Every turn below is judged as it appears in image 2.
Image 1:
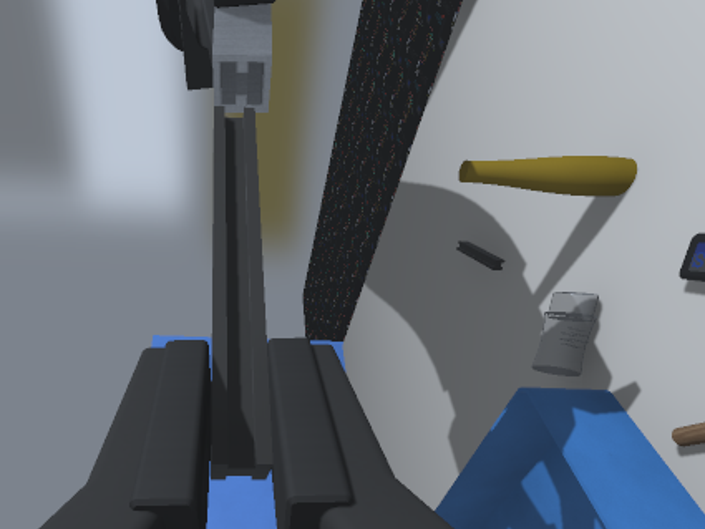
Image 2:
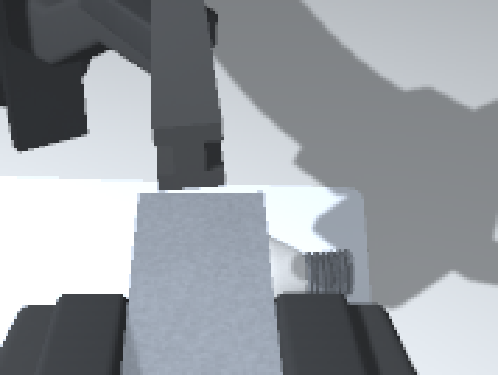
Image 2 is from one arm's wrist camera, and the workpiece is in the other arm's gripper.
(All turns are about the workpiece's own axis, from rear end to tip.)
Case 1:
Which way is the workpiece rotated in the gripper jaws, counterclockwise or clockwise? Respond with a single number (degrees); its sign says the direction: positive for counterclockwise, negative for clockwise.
4

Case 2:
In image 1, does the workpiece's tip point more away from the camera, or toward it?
away
